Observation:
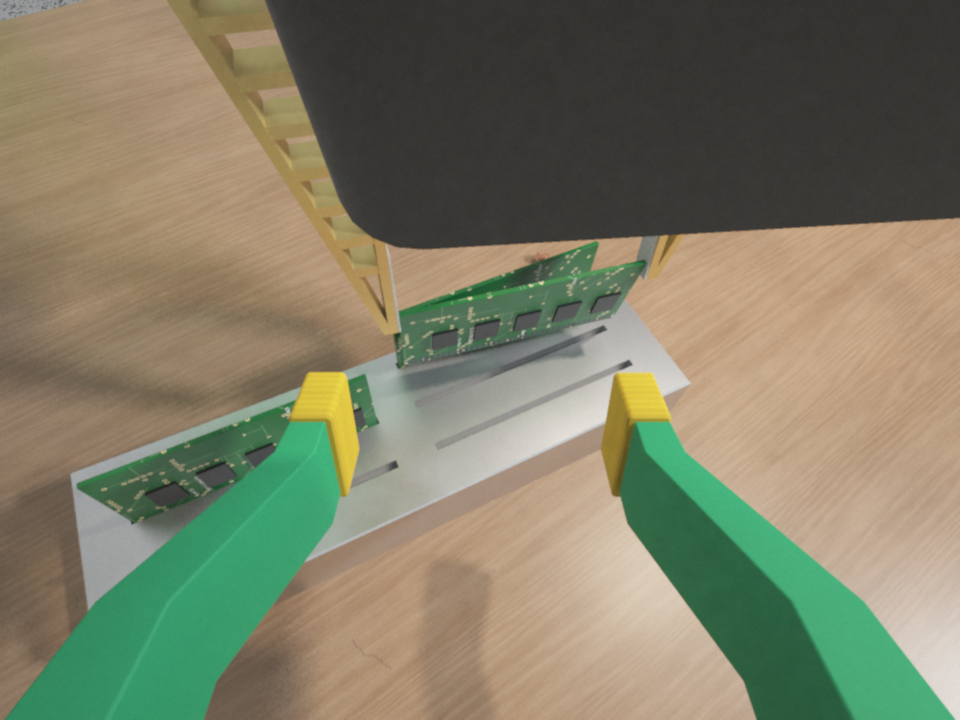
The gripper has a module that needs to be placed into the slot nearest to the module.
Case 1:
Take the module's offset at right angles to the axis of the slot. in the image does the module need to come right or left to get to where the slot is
right
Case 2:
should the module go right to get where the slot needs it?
yes
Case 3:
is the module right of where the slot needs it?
no
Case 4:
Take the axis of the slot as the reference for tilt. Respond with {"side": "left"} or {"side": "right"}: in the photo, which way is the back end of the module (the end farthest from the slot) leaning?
{"side": "right"}
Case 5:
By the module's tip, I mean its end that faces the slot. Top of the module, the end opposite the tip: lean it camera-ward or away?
Away
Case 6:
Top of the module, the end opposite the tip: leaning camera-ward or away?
Camera-ward
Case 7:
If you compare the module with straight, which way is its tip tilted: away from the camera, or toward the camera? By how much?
Away from the camera, 8 degrees
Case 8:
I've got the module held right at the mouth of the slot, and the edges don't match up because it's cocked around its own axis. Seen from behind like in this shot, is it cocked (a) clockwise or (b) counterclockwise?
a
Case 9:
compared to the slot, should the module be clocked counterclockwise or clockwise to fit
counterclockwise
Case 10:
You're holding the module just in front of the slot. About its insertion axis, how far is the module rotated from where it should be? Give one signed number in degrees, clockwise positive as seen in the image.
+10°
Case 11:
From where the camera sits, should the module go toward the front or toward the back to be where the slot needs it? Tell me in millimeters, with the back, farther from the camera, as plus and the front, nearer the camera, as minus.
-4.3 mm
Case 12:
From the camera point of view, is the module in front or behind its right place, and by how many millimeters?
Behind, 4.3 mm
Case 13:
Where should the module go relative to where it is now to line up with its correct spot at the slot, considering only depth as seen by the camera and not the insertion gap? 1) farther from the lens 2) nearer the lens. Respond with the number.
2
